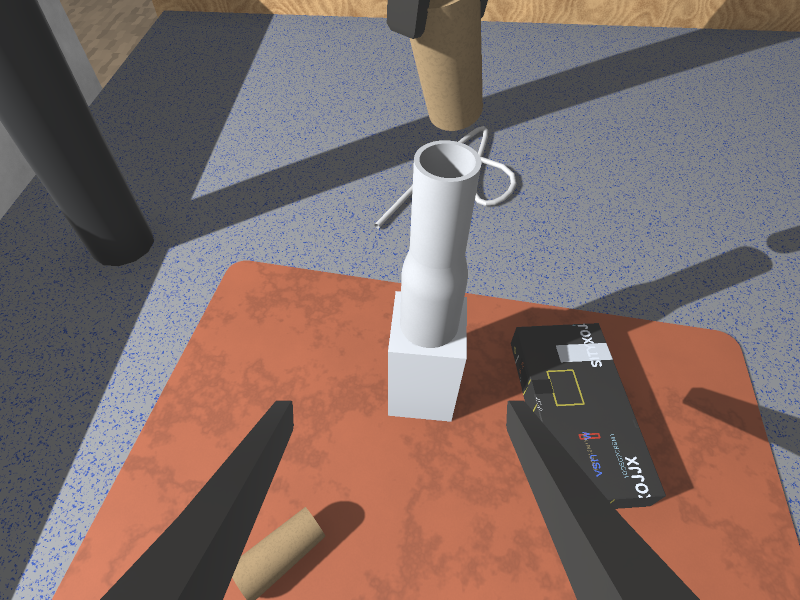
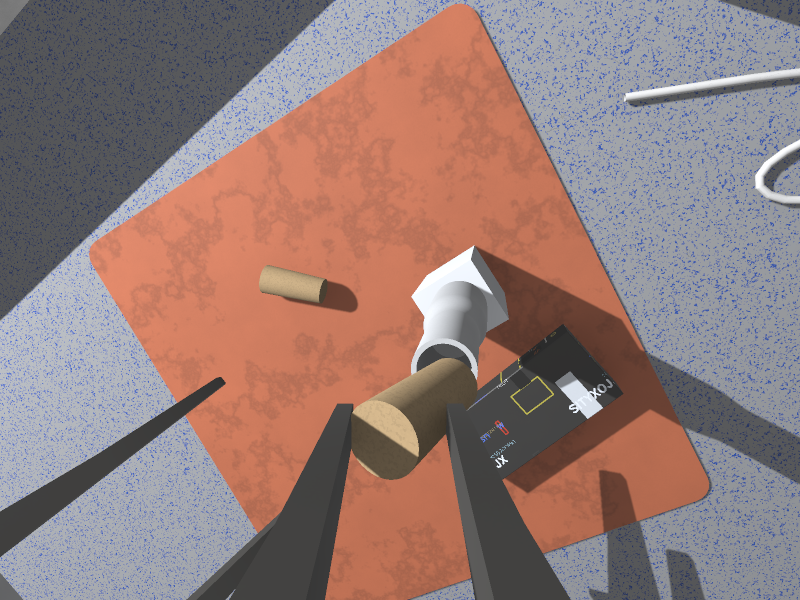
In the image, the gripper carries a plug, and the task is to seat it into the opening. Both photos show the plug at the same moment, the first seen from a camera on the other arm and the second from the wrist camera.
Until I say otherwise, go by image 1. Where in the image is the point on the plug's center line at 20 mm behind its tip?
[448, 60]

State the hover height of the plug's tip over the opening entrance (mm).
17.6

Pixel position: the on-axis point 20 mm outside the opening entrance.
[453, 109]

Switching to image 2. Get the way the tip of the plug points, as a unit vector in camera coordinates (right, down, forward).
[0.48, -0.17, 0.86]

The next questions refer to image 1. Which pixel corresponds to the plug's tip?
[455, 109]

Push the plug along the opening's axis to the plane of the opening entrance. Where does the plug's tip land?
[450, 153]

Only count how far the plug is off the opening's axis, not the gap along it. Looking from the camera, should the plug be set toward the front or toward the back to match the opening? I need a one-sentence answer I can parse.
It should be set toward the front.

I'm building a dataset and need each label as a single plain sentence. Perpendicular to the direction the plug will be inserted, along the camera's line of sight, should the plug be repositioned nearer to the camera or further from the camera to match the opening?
It should be repositioned nearer to the camera.

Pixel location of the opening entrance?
[447, 160]

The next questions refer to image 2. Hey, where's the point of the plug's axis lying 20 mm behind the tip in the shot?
[424, 406]

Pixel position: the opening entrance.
[443, 370]

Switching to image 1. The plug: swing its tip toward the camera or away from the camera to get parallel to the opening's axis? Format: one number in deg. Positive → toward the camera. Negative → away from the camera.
16

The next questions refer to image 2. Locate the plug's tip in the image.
[451, 384]

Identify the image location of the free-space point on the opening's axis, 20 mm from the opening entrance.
[438, 391]

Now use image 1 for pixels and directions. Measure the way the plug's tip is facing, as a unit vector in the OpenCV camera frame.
[0.20, 0.39, 0.90]

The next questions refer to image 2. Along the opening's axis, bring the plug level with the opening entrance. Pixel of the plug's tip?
[454, 366]

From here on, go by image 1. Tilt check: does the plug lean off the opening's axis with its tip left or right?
right

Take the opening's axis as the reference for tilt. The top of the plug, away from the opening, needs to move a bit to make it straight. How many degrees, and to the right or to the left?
11° to the right

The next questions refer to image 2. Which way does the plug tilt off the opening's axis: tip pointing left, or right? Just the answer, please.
right

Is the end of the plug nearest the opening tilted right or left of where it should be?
right
